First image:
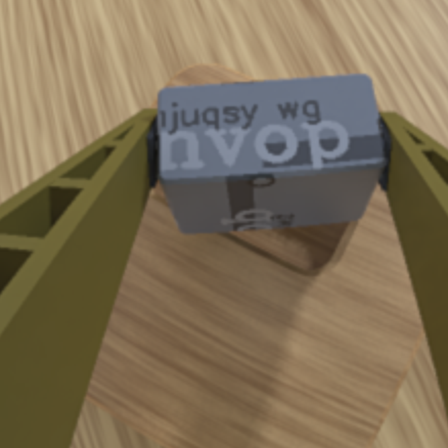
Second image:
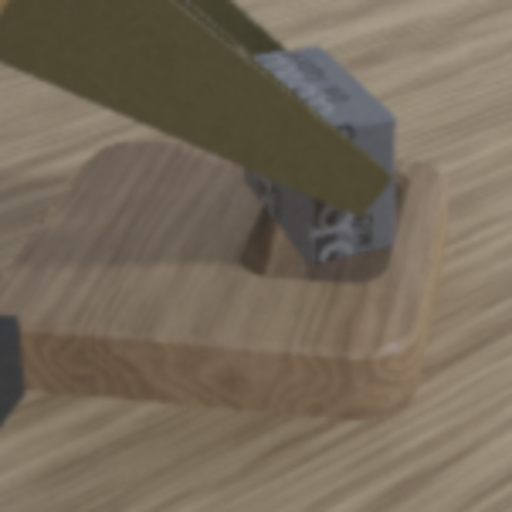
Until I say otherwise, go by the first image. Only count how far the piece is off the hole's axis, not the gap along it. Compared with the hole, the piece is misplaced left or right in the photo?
Right
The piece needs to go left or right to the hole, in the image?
Left
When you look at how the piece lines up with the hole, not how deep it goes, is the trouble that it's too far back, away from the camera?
No
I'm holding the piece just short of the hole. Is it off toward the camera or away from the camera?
It's off toward the camera.
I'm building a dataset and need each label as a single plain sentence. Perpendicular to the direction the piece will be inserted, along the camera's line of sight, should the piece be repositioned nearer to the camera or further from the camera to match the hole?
It should be repositioned further from the camera.
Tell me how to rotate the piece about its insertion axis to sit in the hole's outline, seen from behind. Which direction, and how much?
Clockwise, 32 degrees
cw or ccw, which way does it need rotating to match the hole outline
cw
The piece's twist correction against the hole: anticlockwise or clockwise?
The twist correction is clockwise.
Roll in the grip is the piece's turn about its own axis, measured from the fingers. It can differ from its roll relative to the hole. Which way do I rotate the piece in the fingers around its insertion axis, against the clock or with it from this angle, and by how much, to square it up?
With the clock, 6°
